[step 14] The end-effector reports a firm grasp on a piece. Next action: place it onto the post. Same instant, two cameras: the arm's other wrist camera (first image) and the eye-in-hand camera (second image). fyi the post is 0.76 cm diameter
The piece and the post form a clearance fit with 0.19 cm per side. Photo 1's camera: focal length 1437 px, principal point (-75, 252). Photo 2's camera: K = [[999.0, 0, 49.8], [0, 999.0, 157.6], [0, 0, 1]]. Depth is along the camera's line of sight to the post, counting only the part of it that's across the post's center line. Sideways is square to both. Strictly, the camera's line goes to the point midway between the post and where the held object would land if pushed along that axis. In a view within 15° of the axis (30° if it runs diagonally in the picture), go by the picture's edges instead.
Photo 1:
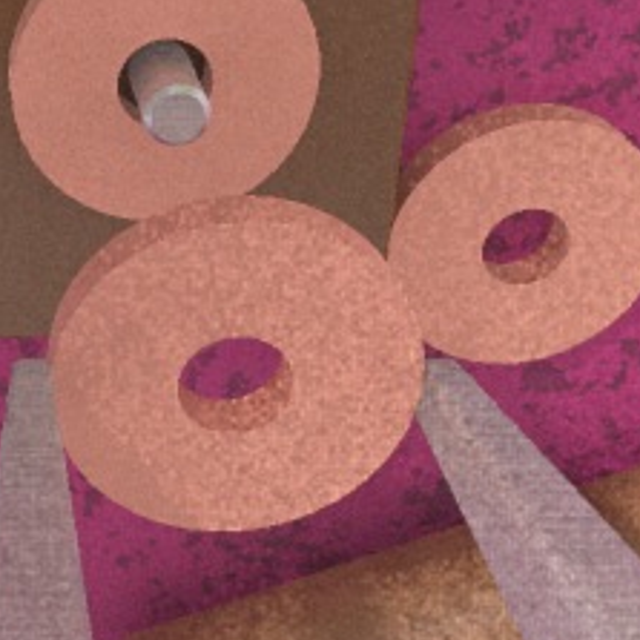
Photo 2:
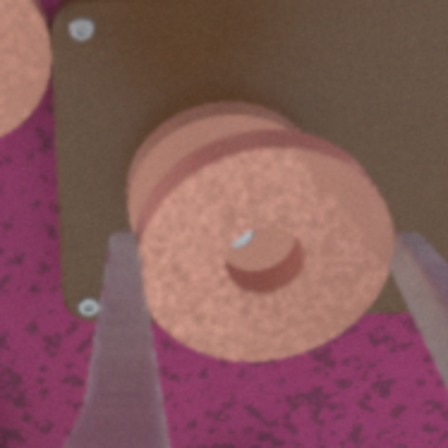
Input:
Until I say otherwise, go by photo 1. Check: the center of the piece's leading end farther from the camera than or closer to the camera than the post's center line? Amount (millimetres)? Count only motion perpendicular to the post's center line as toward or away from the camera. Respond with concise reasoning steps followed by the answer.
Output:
Photo 1: leading end at (226, 354), post at (178, 118)
Photo 2: leading end at (256, 238), post at (235, 232)
Let g be the gap along the axis, d the offset away from photo 1's camera, and s the offset to the right in photo 1
s ≈ -3.8 mm
In photo 1 it looks 24.4 mm out along the axis: 0.42 g + 0.91 d + 0.02 s = 24.4
In photo 2 it looks 1.7 mm out along the axis: 0.56 g - 0.83 d + 0.05 s = 1.7
Solving: g = 25.7 mm, d = 15.0 mm
=> farther, 15.0 mm
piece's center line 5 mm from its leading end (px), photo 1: (234, 381)
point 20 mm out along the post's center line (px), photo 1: (209, 196)
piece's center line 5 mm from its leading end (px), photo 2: (264, 257)
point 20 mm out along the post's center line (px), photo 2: (255, 300)
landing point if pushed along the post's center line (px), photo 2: (229, 157)
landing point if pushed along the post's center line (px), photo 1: (186, 238)
